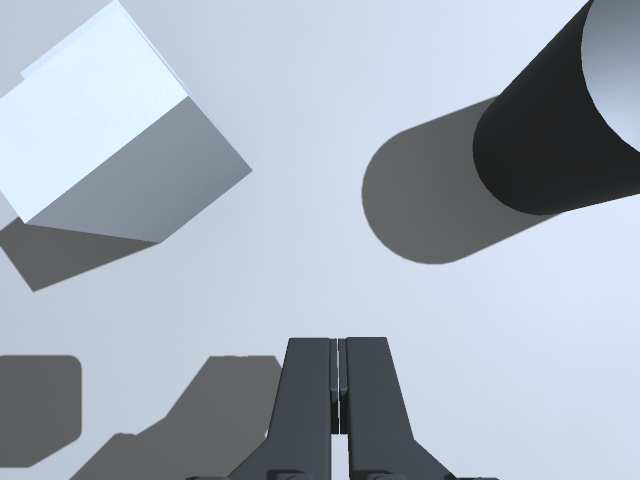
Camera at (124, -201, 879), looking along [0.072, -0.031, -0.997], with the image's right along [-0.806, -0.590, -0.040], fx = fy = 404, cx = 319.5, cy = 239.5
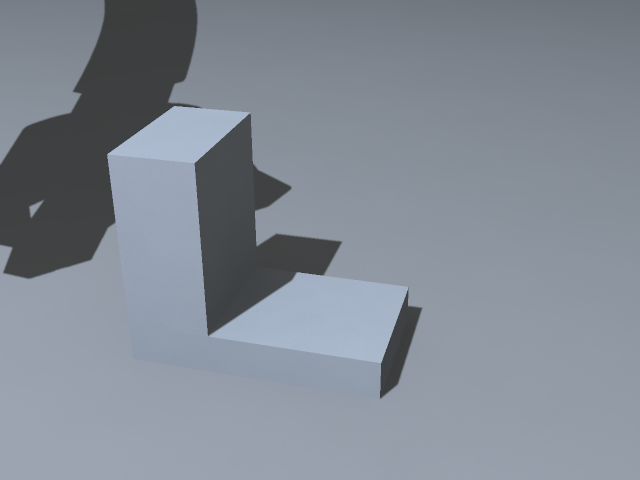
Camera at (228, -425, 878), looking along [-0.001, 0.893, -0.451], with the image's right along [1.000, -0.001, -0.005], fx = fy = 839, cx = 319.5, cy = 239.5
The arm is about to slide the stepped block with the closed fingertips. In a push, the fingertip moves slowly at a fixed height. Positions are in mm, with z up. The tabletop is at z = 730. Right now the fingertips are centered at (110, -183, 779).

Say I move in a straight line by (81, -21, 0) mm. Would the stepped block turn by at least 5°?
Yes

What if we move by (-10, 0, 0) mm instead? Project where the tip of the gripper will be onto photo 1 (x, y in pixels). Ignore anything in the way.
(369, 384)
